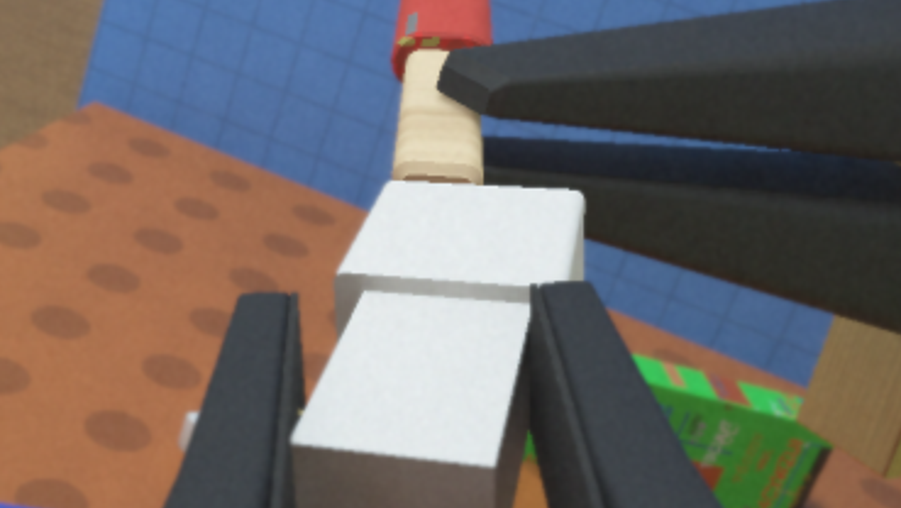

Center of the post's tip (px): [437, 185]
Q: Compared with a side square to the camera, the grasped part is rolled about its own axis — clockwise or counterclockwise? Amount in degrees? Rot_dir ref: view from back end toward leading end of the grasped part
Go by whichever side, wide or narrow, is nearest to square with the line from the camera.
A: 17 deg counterclockwise
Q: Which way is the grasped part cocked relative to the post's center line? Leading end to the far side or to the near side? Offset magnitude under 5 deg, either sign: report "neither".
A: neither
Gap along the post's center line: 17.7 mm
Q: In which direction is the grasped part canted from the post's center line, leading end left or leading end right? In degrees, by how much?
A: 9 deg right
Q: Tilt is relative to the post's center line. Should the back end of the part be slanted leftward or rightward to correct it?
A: It should be slanted rightward.
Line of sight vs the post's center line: 24 deg
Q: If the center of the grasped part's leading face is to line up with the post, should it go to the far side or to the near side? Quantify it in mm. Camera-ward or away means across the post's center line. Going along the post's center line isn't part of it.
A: 1.2 mm to the far side
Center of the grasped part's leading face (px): [483, 248]
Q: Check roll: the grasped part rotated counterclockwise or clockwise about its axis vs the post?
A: Counterclockwise
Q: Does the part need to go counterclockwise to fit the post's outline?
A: No
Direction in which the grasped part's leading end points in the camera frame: [0.29, -0.35, 0.89]
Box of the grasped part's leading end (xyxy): [384, 179, 584, 318]
